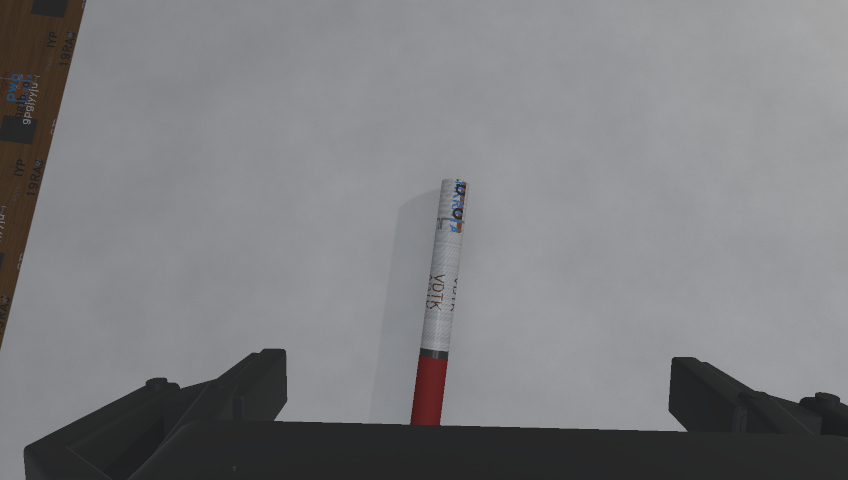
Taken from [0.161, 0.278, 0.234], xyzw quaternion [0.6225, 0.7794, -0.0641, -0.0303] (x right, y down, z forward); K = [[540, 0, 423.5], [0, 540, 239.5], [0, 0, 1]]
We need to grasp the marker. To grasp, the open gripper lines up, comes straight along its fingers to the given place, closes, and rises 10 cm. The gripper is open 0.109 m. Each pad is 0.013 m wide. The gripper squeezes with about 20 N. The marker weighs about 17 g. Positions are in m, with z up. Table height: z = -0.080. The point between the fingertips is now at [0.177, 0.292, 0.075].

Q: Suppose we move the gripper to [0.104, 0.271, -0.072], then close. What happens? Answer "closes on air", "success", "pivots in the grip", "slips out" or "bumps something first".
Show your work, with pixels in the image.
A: Open fingertips: [357, 212] and [546, 214]
Their height above the table: 0.008 m
Way in: clear.
The fingers overlap it by 0.010 m from their tips.
Width at the pads: 0.016 m
Once gripped, the pads press on it about 5° from head-on.
Weight: about 17 g
Center of mass: [440, 303]
The pads can hold that.
Answer: success

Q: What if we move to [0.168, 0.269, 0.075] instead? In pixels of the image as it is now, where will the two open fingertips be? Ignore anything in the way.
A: [222, 327] and [596, 334]

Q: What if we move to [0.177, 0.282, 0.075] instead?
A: [254, 367] and [634, 376]

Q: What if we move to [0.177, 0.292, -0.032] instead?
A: [349, 351] and [576, 356]

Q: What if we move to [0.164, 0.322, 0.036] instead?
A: [406, 346] and [714, 353]

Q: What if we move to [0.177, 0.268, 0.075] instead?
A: [208, 356] and [584, 364]

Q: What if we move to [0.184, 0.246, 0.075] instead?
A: [132, 362] and [505, 370]
